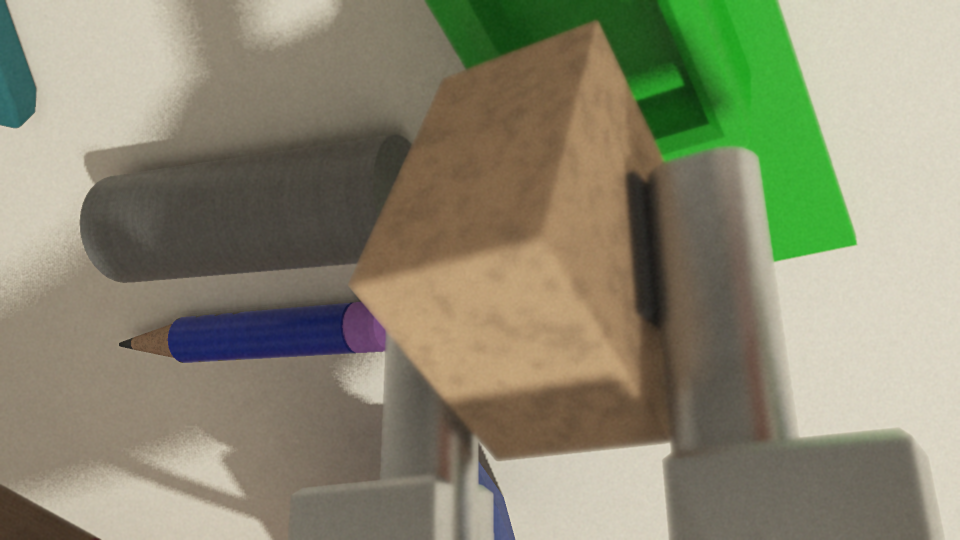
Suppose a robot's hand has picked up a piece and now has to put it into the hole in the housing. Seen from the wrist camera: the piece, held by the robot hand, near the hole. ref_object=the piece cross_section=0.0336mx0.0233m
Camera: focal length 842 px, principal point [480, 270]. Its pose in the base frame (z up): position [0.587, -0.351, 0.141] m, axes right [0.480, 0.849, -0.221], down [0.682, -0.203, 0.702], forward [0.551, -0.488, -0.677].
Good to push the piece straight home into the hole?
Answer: Yes. It's lined up and straight, so guide it straight in.
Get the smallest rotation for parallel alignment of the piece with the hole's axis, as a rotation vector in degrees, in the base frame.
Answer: [0, 0, 0]
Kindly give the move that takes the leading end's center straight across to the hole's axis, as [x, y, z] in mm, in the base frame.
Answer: [-0.9, 0.0, 0.0]
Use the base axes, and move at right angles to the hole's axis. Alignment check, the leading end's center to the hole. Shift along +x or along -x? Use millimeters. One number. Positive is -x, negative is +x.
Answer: 0.9
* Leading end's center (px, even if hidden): [570, 146]
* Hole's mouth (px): [586, 64]
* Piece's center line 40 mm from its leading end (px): [516, 363]
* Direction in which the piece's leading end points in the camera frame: [0.22, -0.70, 0.68]
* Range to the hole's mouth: 13.9 cm
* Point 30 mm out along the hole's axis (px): [556, 183]
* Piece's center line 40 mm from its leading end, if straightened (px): [516, 363]
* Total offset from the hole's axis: 0.9 mm
